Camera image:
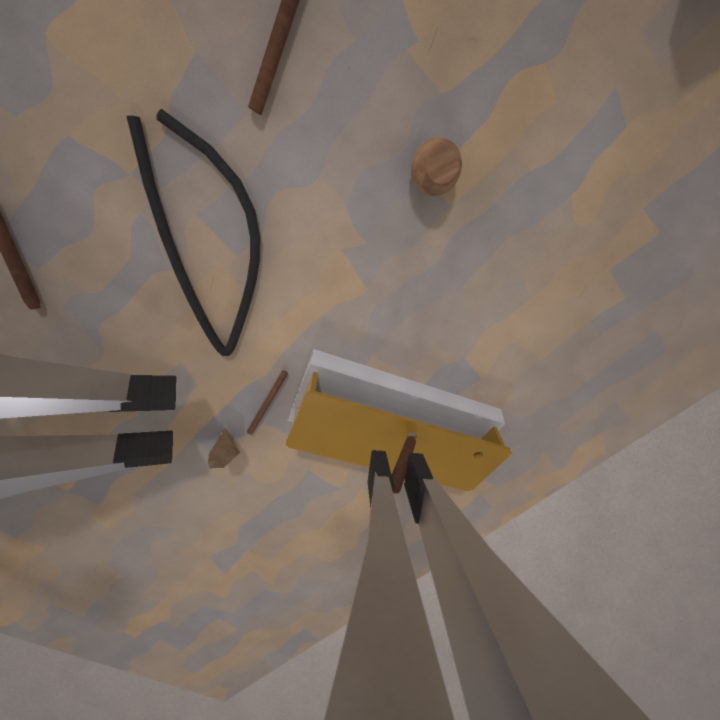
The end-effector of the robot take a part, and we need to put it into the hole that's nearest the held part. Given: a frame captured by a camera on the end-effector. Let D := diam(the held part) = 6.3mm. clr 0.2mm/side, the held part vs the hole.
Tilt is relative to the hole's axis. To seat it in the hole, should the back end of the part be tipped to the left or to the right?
right

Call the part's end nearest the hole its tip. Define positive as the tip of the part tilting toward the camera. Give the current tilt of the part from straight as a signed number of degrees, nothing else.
-29
